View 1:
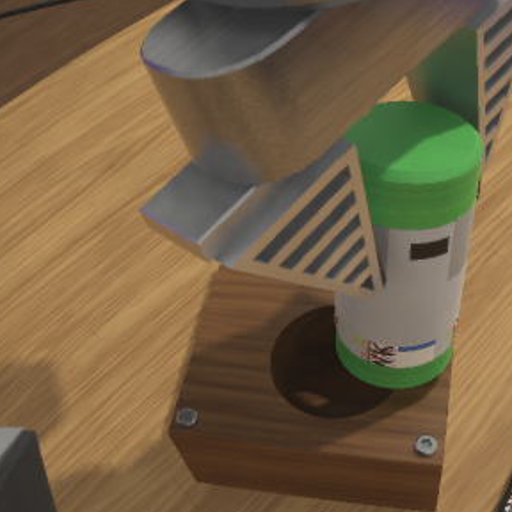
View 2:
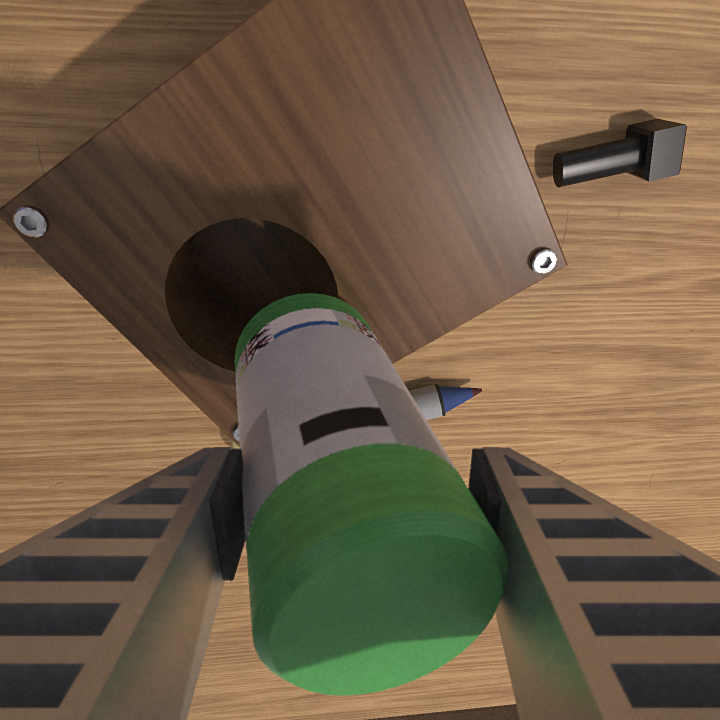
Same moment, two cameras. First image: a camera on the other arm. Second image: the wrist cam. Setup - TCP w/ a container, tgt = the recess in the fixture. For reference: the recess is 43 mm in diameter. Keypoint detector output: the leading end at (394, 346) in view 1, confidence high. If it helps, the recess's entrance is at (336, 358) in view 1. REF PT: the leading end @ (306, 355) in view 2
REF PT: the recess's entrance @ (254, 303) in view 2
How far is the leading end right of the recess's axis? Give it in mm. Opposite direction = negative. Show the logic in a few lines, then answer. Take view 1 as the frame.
Leading end at (394, 346), recess at (336, 358)
Gap along the axis ≈ 4.8 mm
Pushed straight in, it lands at (394, 355)
Its miss has a component of 57.4 px right
Scale that way ≈ 3.15 px/mm
Offset = 57.4 / 3.15 = 18.2 mm
So: +18.2
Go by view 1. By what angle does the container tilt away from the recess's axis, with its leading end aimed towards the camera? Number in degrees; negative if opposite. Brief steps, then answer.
Leading end at (394, 346)
50 mm back along its center line: (403, 221)
If it were straight, that would be at (393, 239)
The difference has a component of 19.1 px away from the camera
At about 2.83 px/mm, that's 19.1 / 2.83 = 6.7 mm
Its back end leans asin(6.7 / 50) = 8° that way, so its leading end points towards the camera
So: +8
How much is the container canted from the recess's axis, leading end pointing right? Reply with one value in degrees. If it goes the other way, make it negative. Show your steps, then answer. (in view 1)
Leading end at (394, 346)
50 mm back along its center line: (403, 221)
If it were straight, that would be at (393, 239)
The difference has a component of 12.3 px right
At about 3.83 px/mm, that's 12.3 / 3.83 = 3.2 mm
Its back end leans asin(3.2 / 50) = 4° that way, so its leading end points left
So: -4
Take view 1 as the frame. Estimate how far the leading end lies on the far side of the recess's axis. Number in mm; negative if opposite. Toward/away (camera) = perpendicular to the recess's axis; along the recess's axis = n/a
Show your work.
View 1: leading end at (394, 346), recess at (336, 358)
View 2: leading end at (306, 355), recess at (254, 303)
Let g be the gap along the axis, d the offset away from view 1's camera, and s the offset to the right in view 1
s ≈ 18.2 mm
In view 1 it looks 1.5 mm out along the axis: 0.54 g + 0.84 d - 0.06 s = 1.5
In view 2 it looks 10.7 mm out along the axis: 0.43 g - 0.77 d + 0.48 s = 10.7
Solving: g = 4.7 mm, d = 0.1 mm
So: +0.1
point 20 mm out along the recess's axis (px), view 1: (332, 322)
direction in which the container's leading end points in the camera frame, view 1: [0.00, 0.68, 0.73]
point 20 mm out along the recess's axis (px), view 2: (246, 341)
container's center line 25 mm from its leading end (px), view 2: (322, 408)
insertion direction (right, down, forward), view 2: [-0.11, -0.53, 0.84]
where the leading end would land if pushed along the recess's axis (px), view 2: (305, 346)
